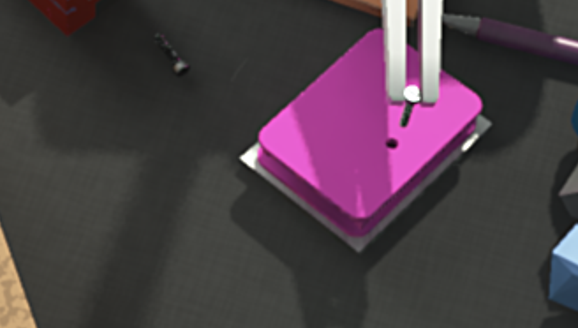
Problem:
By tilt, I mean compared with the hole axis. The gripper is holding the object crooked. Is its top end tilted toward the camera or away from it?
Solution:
away
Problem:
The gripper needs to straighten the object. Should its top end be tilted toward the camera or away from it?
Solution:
toward
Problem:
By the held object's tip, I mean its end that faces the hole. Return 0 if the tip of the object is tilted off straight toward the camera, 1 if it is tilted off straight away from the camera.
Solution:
0
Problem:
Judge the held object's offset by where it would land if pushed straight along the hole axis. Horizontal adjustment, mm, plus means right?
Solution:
-2 mm
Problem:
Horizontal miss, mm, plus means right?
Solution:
2 mm
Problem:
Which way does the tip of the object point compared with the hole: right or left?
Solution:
Left
